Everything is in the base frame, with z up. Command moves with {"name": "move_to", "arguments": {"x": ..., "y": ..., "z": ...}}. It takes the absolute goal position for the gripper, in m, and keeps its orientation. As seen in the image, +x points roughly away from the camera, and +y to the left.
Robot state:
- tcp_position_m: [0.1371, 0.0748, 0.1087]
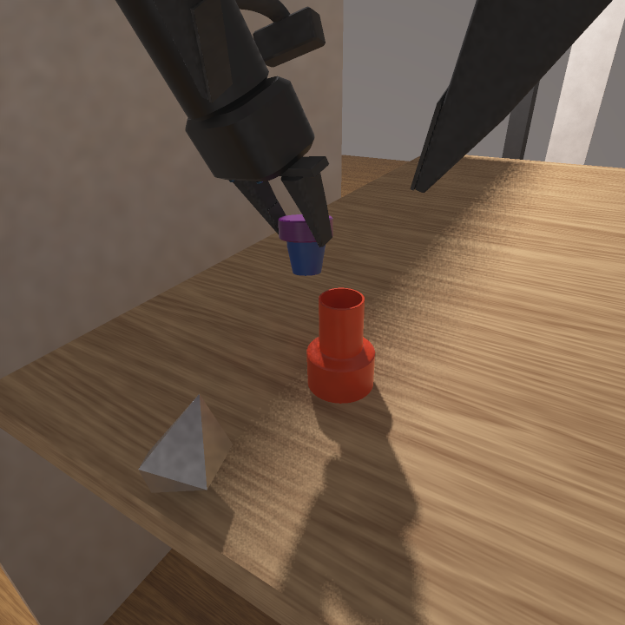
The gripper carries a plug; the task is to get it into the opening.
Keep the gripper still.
{"name": "move_to", "arguments": {"x": 0.1371, "y": 0.0748, "z": 0.1087}}
